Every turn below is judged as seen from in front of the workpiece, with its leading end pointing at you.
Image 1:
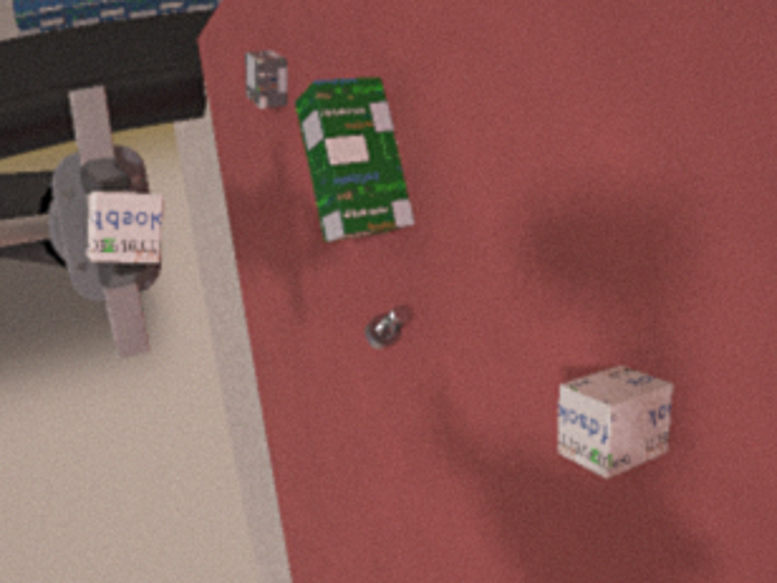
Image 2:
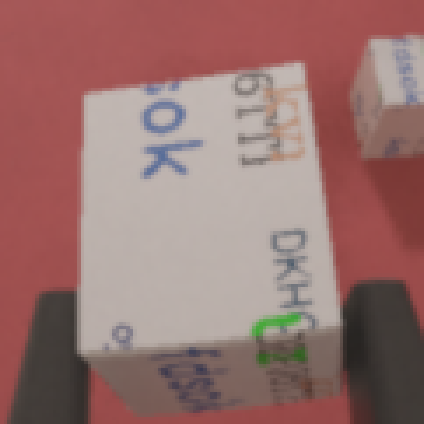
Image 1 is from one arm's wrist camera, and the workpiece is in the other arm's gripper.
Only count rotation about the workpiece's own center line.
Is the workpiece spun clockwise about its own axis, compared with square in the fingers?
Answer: Yes

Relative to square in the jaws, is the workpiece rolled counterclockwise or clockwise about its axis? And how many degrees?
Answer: Clockwise, 13°
